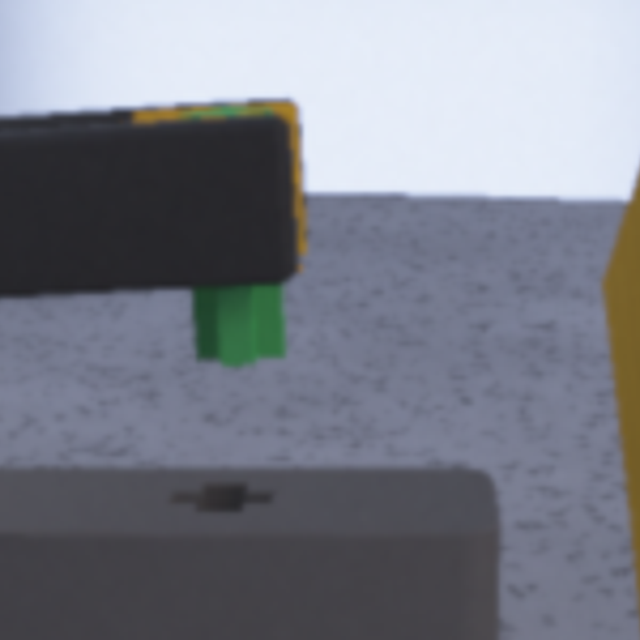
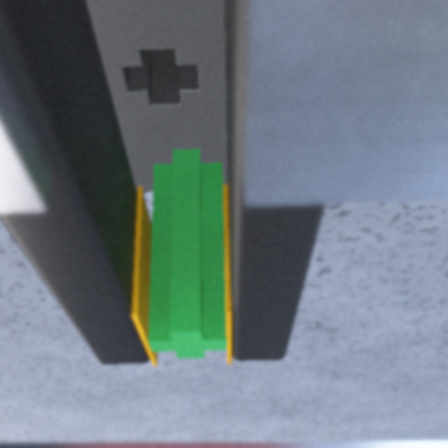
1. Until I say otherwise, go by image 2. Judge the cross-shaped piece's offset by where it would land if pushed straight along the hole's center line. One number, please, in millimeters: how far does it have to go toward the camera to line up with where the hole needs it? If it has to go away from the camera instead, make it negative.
+2.0 mm

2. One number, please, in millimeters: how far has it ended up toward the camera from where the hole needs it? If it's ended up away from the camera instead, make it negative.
-2.0 mm

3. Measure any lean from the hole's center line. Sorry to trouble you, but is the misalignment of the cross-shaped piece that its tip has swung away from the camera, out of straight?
Yes

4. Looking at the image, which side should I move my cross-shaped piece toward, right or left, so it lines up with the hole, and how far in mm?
Left, 4.6 mm

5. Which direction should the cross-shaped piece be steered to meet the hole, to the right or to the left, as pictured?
It should be steered to the left.

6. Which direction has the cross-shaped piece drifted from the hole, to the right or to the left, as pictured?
It has drifted to the right.
